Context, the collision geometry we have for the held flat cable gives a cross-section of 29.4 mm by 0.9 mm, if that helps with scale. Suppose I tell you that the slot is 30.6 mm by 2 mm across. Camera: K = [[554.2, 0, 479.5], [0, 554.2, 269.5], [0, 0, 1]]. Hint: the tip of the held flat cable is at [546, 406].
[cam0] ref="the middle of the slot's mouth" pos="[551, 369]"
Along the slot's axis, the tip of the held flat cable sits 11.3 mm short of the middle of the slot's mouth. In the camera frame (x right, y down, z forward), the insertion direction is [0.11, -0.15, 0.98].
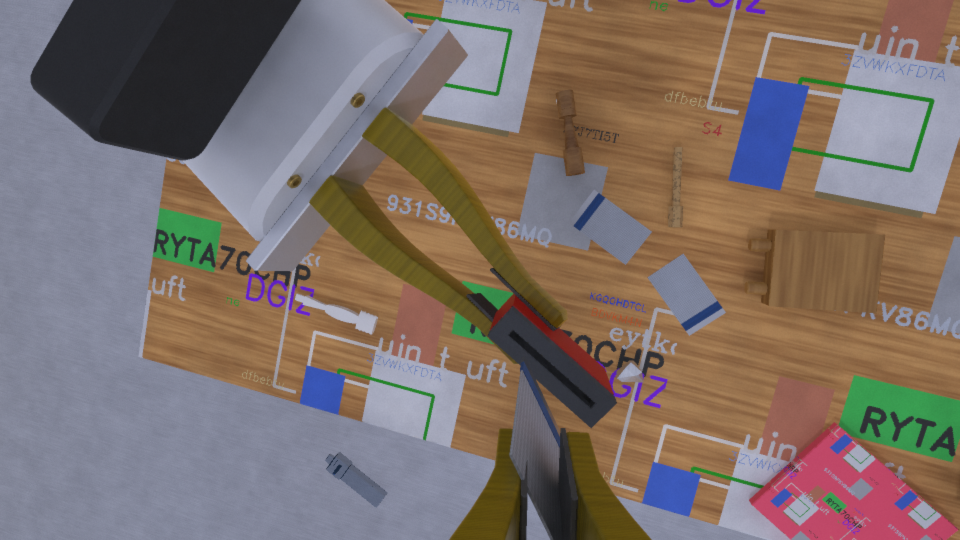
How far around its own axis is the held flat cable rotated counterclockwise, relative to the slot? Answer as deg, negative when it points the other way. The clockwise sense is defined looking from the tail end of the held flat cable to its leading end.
-23
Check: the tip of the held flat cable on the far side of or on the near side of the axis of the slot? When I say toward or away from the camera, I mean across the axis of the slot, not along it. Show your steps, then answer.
Leading end at [546, 406], slot at [551, 369]
Gap along the axis ≈ 11.3 mm
Pushed straight in, it lands at [546, 391]
Its miss has a component of 21.3 px to the far side
Scale that way ≈ 3.45 px/mm
Offset = 21.3 / 3.45 = 6.2 mm
=> far side
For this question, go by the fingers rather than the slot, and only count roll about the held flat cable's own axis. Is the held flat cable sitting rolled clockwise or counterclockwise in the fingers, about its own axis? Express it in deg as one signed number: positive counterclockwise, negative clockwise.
26
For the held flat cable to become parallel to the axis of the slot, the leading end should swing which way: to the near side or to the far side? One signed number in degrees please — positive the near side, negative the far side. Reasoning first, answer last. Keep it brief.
If it were straight, the held flat cable would be seen about 22° from end-on
It's seen about 24° from end-on
Its tail end leans 24 - 22 = 2° to the far side, so its leading end points to the near side
=> -2
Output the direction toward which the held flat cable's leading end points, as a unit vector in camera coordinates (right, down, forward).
[0.12, -0.17, 0.98]
